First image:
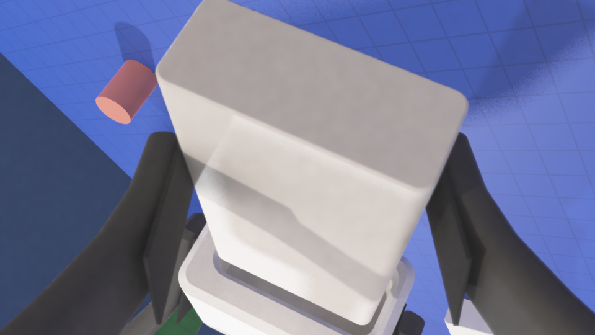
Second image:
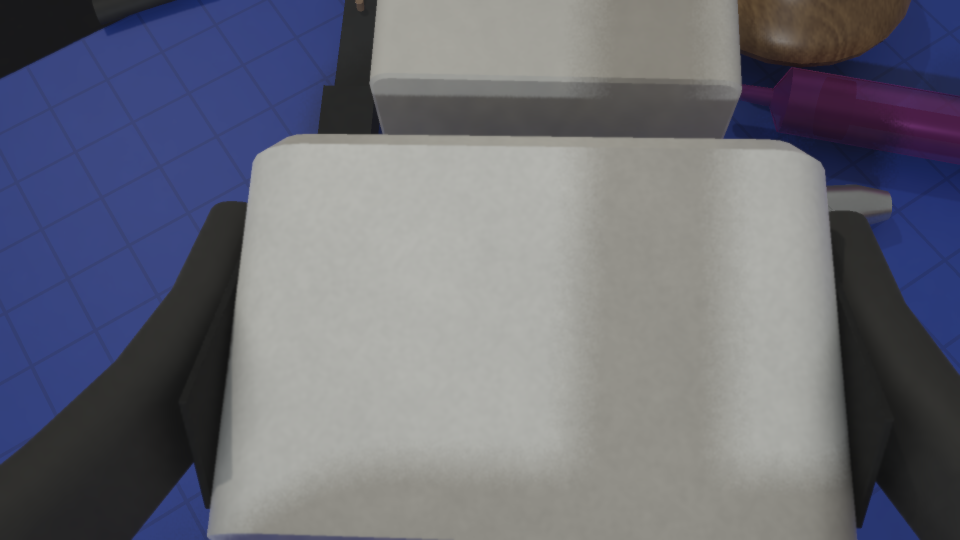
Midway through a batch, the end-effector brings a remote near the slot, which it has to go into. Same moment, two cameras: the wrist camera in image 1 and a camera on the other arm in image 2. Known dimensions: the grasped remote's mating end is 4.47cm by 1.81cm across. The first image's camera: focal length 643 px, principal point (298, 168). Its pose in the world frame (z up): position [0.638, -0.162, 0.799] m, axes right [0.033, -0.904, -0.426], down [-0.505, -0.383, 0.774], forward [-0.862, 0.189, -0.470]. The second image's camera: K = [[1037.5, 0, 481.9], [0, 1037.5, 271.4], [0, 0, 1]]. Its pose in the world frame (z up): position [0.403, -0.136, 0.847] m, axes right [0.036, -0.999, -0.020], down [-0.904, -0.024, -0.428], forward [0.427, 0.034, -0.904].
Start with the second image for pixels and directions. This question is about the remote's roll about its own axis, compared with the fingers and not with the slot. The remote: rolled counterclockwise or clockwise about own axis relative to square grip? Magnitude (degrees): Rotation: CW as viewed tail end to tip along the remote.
clockwise, 25 deg
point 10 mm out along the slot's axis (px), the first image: (305, 256)
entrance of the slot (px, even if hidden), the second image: (547, 207)
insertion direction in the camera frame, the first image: [0.00, 0.43, 0.90]

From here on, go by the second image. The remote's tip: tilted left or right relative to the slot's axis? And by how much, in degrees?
left, 1 deg
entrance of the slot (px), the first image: (305, 267)
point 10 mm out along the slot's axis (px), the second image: (548, 135)
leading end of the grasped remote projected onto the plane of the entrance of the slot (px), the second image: (551, 201)
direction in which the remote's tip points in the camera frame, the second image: [-0.04, 0.94, -0.35]

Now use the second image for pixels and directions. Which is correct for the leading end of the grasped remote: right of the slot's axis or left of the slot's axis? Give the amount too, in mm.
right, 0.4 mm
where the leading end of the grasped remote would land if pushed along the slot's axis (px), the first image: (303, 274)

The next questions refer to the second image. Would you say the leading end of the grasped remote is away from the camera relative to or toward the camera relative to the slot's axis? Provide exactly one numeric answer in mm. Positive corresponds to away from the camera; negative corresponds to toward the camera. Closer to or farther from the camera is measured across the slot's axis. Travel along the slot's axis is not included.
-1.9

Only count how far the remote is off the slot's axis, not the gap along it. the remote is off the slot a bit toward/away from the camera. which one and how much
toward, 1.9 mm
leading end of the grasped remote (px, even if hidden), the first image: (303, 261)
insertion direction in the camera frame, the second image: [-0.03, 0.94, -0.35]
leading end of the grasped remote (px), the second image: (552, 117)
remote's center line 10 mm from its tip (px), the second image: (553, 48)

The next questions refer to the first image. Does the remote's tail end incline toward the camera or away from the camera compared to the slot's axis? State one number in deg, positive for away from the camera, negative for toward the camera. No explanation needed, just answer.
0

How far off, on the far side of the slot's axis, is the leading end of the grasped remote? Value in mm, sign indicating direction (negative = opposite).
-1.9

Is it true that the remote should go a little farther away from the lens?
Yes
